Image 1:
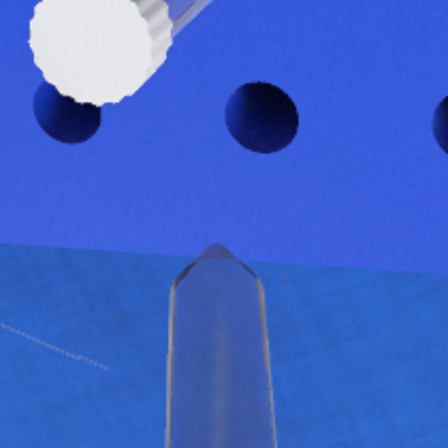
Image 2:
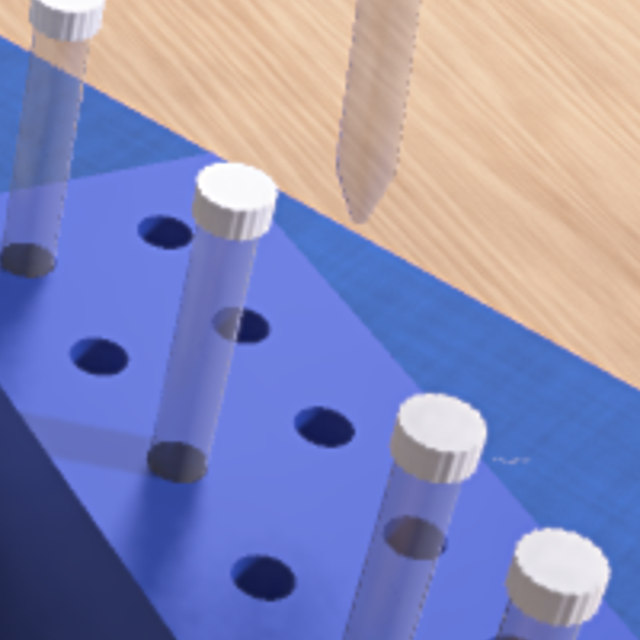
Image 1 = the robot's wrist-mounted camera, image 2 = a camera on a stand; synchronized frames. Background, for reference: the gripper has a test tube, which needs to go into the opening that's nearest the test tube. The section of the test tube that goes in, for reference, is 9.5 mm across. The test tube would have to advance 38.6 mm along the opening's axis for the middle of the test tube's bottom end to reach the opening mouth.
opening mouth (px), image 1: (261, 117)
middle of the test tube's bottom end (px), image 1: (215, 252)
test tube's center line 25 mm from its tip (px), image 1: (220, 402)
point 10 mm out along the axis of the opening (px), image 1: (241, 145)
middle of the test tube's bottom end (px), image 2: (358, 221)
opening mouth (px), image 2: (324, 427)
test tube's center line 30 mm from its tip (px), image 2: (384, 34)
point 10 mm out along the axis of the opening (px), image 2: (336, 380)
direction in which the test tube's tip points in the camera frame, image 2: [-0.06, 0.93, 0.37]
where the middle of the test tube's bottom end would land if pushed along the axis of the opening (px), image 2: (311, 407)
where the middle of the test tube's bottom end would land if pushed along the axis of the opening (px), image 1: (299, 123)

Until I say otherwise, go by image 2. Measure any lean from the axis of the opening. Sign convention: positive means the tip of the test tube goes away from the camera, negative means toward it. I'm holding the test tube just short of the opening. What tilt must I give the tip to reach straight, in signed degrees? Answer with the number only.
17

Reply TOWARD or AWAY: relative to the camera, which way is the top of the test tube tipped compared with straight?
AWAY

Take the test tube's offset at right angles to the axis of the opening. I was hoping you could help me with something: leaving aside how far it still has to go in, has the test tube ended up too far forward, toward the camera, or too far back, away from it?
back

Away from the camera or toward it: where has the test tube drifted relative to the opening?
Away from it

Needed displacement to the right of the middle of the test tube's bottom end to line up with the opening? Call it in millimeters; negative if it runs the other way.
2.8

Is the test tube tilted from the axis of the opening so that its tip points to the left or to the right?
right

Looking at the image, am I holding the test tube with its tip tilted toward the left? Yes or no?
No

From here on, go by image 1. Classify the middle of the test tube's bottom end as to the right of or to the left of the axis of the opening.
right

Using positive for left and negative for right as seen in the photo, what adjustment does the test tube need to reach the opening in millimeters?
+5.1 mm
